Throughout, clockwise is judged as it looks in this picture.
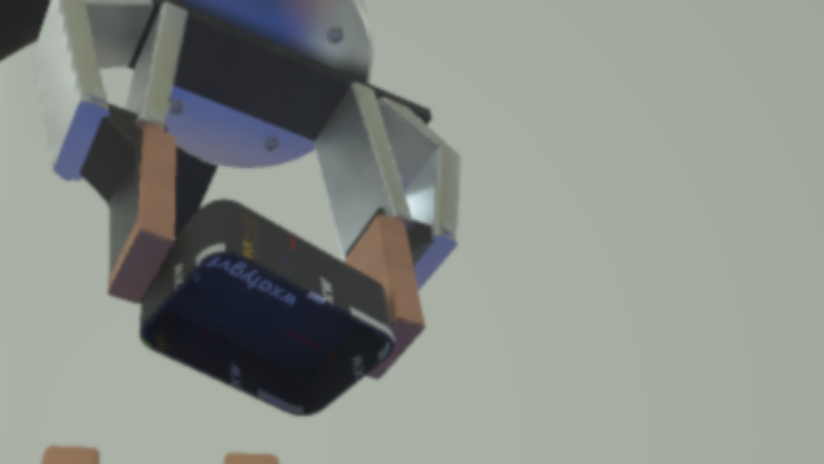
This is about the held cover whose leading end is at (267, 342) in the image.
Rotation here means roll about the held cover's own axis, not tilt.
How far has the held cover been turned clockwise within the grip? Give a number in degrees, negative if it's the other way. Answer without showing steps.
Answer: 10.7
